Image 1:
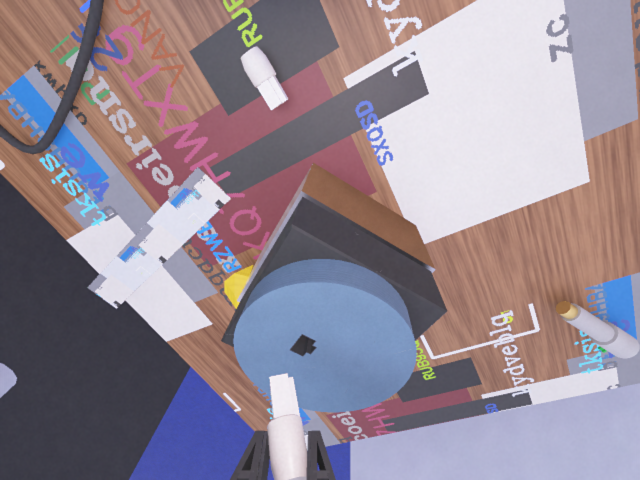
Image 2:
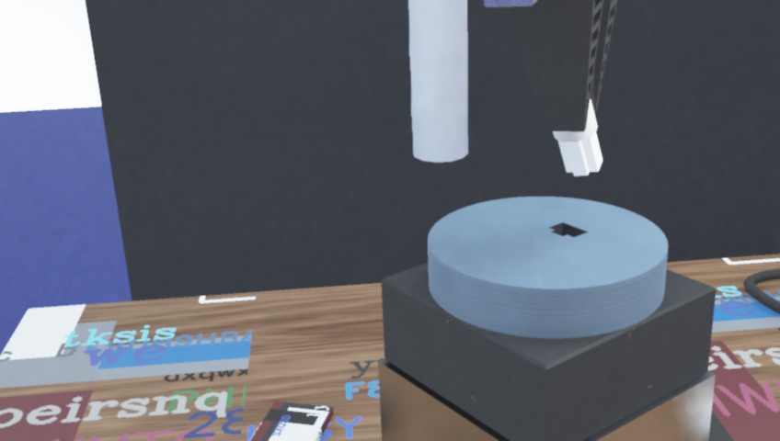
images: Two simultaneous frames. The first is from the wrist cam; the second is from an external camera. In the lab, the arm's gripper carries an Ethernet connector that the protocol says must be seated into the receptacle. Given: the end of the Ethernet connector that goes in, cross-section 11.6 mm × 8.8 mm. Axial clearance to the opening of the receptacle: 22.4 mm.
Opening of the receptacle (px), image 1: [302, 345]
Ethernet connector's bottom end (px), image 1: [278, 382]
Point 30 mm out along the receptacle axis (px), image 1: [291, 408]
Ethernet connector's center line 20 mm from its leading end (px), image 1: [286, 439]
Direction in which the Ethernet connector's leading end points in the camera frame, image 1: [-0.23, -0.61, 0.76]
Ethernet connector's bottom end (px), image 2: [584, 166]
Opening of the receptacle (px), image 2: [568, 229]
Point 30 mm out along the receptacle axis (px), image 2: [571, 150]
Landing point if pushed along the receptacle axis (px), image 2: [582, 224]
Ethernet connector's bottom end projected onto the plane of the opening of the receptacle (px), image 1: [288, 338]
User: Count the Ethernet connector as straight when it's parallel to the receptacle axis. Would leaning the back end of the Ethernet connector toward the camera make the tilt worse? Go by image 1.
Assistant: No
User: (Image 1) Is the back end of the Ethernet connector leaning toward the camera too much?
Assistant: No
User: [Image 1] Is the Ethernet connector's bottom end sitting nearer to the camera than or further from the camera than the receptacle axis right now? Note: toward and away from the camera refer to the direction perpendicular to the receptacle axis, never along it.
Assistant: Nearer
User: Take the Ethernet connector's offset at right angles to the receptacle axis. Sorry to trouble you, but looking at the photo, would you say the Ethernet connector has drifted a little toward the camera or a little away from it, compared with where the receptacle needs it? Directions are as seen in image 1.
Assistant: toward
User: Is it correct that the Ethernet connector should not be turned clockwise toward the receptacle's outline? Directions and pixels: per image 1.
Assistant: No
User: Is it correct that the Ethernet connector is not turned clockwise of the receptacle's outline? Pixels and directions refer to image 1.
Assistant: Yes
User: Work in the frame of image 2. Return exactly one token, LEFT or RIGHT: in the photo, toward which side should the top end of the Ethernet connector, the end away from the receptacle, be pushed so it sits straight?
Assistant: RIGHT
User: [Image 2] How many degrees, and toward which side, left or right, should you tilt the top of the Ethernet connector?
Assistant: 14 degrees, right
